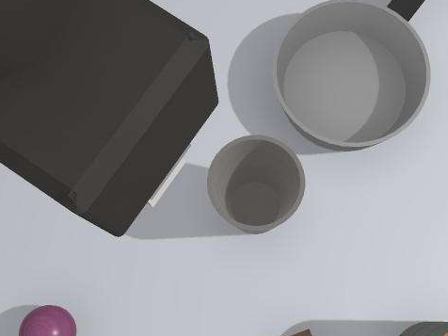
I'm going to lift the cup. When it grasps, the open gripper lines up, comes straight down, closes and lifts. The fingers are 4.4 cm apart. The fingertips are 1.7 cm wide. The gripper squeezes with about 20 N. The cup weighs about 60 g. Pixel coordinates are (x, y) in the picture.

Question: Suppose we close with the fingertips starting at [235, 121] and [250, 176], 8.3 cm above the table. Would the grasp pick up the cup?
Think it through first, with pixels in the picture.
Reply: Way in: clear.
The fingers overlap it by 1.1 cm from their tips.
Width at the pads: 0.6 cm
Once gripped, the pads press on it head-on.
Weight: about 60 g
Center of mass: [255, 195], 3.2 cm horizontally from the middle of where it's gripped
The pads can hold that.
Answer: Yes.
